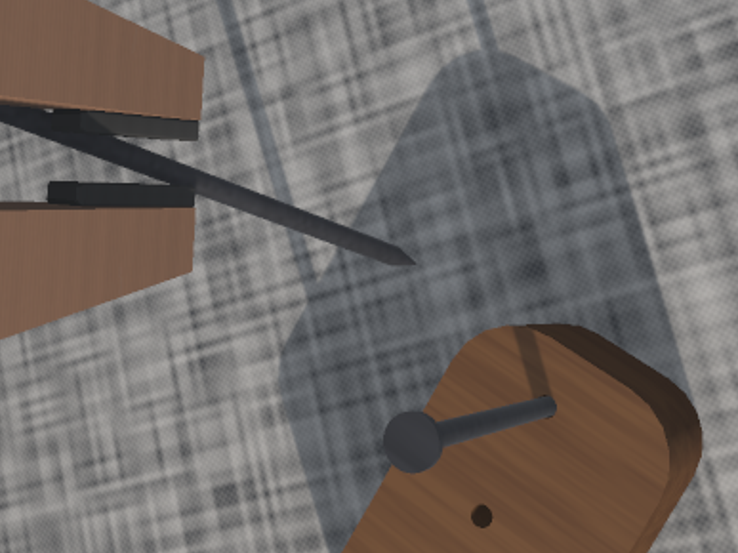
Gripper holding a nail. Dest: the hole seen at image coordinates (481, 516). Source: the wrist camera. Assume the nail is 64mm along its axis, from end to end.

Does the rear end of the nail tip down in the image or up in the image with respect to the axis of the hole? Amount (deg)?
up, 17 degrees
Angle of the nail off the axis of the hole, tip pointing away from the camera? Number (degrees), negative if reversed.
-20
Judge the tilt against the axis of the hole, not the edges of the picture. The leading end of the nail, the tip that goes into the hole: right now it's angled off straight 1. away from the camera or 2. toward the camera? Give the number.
2
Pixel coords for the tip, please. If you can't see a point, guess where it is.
(415, 263)
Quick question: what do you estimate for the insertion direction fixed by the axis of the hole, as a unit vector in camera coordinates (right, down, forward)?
[0.42, 0.13, 0.90]
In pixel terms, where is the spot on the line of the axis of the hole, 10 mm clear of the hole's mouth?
(452, 530)
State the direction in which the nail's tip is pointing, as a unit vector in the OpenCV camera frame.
[0.71, 0.32, 0.62]
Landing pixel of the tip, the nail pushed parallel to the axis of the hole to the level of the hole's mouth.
(450, 267)
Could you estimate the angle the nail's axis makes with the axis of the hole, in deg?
26 degrees
